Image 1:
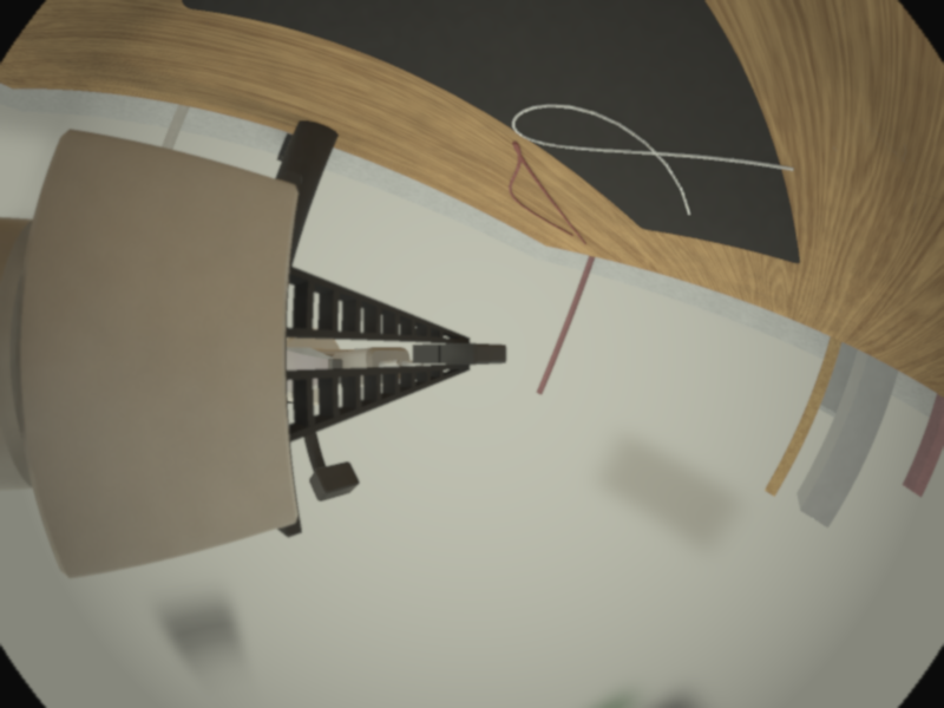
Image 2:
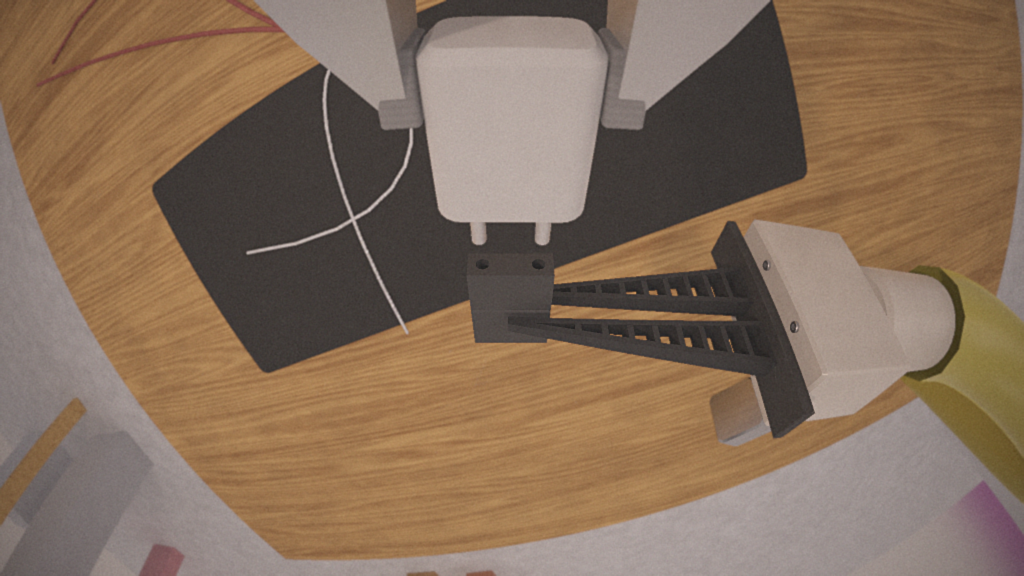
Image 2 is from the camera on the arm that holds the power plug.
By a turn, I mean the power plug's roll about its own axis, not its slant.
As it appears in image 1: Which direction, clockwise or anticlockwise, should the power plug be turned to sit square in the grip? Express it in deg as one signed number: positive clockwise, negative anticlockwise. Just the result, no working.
0
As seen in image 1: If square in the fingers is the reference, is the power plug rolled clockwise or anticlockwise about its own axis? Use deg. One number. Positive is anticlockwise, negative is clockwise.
0
